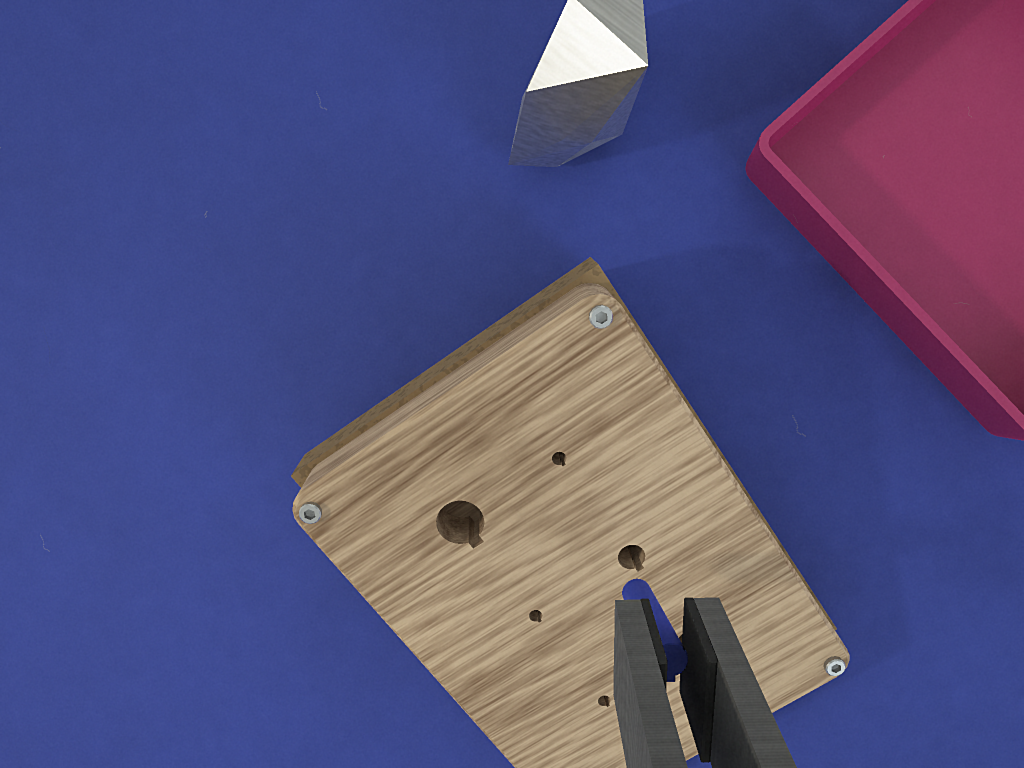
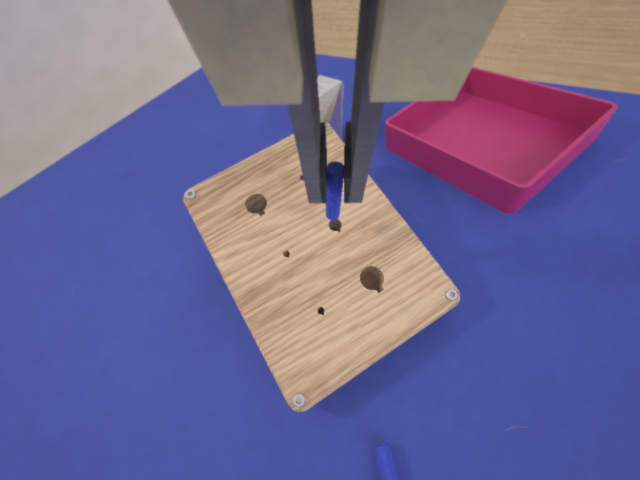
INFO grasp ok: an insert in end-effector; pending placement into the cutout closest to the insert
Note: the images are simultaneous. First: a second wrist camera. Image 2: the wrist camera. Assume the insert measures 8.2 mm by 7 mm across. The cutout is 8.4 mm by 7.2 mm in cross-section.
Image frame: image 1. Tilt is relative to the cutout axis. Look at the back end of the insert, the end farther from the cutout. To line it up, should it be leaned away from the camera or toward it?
Away
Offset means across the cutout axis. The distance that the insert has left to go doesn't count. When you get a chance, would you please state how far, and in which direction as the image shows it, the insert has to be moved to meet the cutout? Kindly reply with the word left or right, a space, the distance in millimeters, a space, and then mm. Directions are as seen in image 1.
right 2 mm
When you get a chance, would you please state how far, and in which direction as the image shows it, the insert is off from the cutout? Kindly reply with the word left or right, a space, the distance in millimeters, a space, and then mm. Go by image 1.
left 2 mm
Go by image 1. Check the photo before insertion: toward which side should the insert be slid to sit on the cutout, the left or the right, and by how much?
The right, 2 mm
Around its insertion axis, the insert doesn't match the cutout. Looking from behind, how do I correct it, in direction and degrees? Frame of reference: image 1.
Counter-clockwise by 33.0°
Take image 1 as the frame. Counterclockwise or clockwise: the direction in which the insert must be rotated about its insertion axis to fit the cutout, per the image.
counterclockwise
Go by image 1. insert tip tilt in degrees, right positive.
-3.8
